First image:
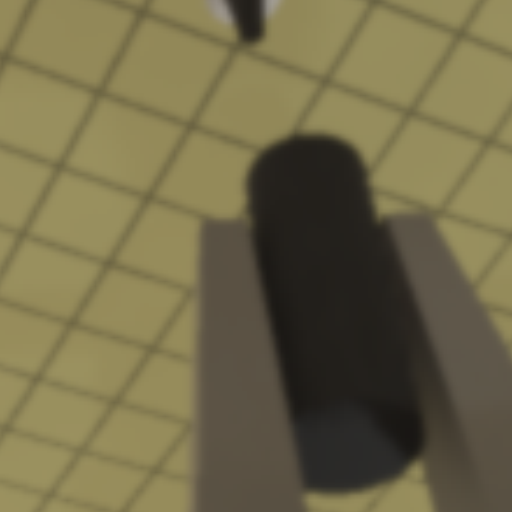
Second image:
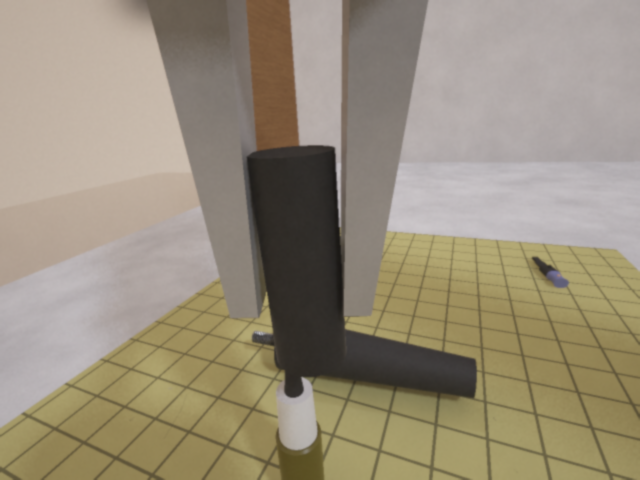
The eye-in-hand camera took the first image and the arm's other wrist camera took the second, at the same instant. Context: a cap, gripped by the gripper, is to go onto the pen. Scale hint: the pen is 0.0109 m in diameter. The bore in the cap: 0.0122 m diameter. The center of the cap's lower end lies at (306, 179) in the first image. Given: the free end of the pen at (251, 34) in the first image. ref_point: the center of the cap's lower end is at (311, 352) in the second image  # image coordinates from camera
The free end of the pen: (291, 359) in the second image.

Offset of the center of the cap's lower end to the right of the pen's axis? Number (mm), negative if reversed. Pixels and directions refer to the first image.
2.7

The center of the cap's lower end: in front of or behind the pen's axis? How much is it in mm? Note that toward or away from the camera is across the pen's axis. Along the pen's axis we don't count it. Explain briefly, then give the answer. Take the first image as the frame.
The first image: leading end at (306, 179), pen at (251, 34)
The second image: leading end at (311, 352), pen at (291, 359)
Let g be the gap along the axis, d the offset away from the first image's camera, and s the offset to the right in the first image
s ≈ 2.7 mm
In the first image it looks 18.4 mm out along the axis: 0.52 g + 0.85 d - 0.01 s = 18.4
In the second image it looks 0.8 mm out along the axis: 0.77 g - 0.64 d + 0.08 s = 0.8
Solving: g = 12.4 mm, d = 14.1 mm
So: 14.1 mm behind

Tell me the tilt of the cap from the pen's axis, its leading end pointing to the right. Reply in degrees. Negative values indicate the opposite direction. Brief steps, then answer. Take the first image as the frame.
Leading end at (306, 179)
30 mm back along its center line: (336, 363)
If it were straight, that would be at (343, 358)
The difference has a component of 8.5 px to the left
At about 10.04 px/mm, that's 8.5 / 10.04 = 0.8 mm
Its back end leans asin(0.8 / 30) = 2° that way, so its leading end points to the right
So: 2
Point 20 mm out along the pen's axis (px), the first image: (270, 128)
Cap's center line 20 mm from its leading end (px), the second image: (302, 267)
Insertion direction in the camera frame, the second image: [0.05, 0.93, 0.35]
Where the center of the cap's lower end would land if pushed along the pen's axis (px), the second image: (314, 397)
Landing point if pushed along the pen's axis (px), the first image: (293, 120)
